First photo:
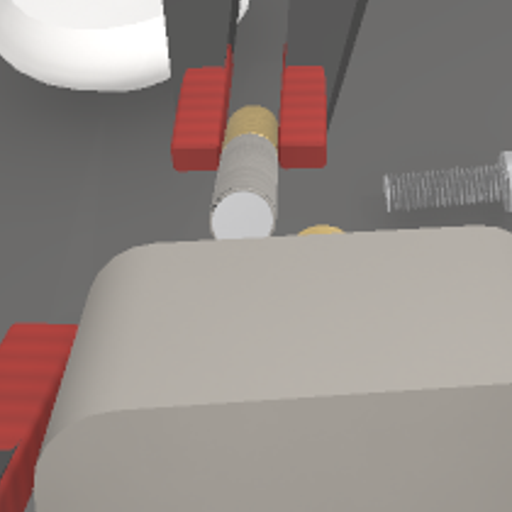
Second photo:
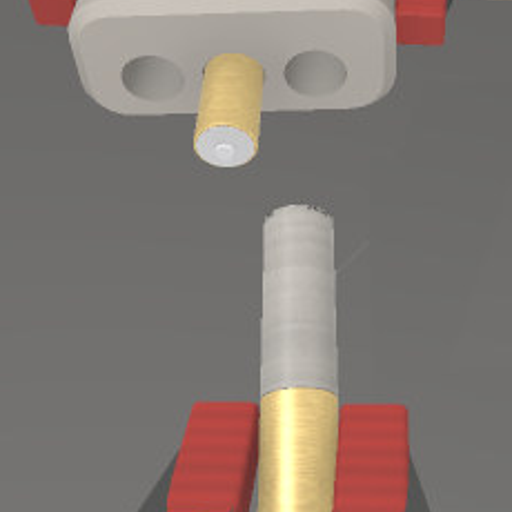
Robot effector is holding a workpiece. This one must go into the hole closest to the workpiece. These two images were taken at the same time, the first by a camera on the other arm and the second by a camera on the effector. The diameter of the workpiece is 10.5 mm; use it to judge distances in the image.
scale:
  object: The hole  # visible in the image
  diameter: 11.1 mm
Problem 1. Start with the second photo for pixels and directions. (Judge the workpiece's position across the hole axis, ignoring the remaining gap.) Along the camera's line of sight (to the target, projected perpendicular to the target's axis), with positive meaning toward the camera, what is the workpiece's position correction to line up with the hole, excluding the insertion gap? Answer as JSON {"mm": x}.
{"mm": 2.6}

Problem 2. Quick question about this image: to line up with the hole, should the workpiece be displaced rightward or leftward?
It should be displaced rightward.

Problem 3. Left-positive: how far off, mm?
2.0 mm

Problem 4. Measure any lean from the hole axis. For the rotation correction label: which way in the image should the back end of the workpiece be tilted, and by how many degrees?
Left, 2°

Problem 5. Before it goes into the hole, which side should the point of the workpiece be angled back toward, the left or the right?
It should be angled back toward the right.

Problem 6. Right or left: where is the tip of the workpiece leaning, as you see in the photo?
left

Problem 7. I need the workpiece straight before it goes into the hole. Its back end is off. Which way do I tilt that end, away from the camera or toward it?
Toward the camera.

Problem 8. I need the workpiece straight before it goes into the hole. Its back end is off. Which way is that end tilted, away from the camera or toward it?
Away from the camera.
